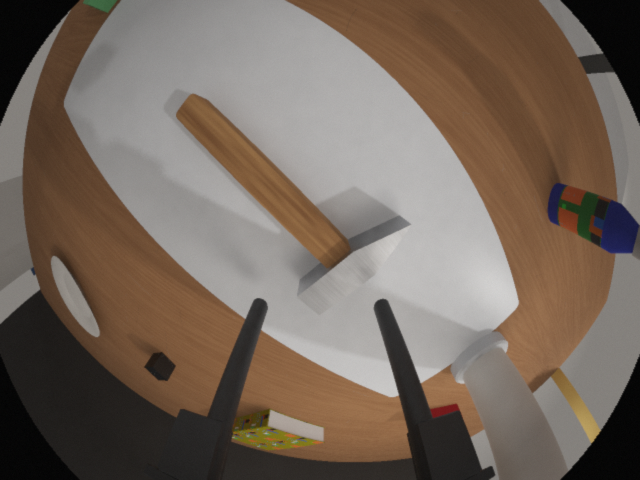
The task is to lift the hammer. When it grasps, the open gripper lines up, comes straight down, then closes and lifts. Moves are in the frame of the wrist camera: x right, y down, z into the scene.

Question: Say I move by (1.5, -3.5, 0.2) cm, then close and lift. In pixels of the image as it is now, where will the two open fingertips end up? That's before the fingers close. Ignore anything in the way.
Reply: (288, 255) and (393, 255)

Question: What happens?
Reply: It's held firmly, and lifts cleanly.

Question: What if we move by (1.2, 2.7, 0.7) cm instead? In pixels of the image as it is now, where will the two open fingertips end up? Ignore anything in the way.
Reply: (287, 335) and (383, 333)

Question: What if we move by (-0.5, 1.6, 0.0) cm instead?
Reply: (263, 324) and (365, 326)

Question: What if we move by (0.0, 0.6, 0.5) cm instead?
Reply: (270, 309) and (371, 310)

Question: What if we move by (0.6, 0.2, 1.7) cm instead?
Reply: (280, 301) and (375, 300)

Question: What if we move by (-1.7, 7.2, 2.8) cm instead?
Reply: (262, 364) and (342, 367)
